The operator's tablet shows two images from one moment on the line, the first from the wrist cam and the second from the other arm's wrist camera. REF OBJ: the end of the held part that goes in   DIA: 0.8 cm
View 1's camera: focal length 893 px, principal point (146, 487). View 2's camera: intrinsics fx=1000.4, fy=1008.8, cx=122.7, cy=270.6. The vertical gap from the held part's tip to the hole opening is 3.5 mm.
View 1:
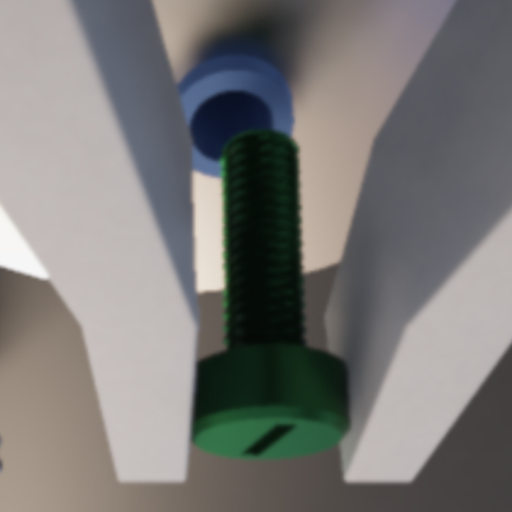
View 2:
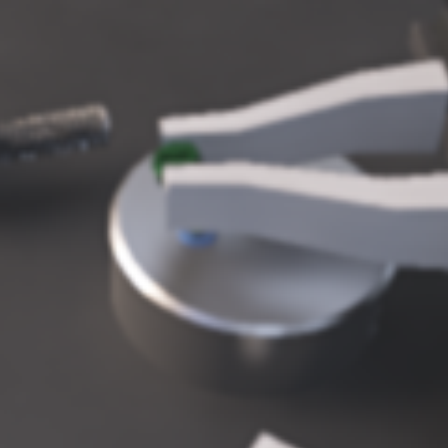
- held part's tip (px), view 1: (259, 150)
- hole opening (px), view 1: (231, 128)
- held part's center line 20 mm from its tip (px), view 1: (264, 336)
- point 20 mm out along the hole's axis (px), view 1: (242, 268)
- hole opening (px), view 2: (198, 227)
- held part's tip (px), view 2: (199, 225)
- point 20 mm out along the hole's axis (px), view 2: (202, 181)
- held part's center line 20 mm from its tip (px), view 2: (183, 180)
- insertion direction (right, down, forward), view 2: [-0.01, 0.68, 0.74]
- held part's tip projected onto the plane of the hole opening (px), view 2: (198, 233)
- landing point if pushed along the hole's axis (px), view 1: (257, 128)

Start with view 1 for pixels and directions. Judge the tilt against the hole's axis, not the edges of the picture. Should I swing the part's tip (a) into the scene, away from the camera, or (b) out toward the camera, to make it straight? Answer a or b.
a

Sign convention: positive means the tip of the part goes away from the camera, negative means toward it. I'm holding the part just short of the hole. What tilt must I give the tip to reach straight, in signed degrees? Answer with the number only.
18

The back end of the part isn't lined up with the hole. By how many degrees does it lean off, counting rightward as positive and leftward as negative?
-3°

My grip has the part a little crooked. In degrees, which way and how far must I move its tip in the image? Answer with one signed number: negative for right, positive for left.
3°

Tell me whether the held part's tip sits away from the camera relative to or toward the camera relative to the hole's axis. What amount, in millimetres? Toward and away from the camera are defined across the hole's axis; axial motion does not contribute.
away, 0.5 mm

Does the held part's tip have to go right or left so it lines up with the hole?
left

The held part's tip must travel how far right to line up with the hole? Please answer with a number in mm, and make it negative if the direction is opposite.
-2.6

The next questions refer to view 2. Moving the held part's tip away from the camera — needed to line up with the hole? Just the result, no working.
yes

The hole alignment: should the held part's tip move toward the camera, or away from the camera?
away
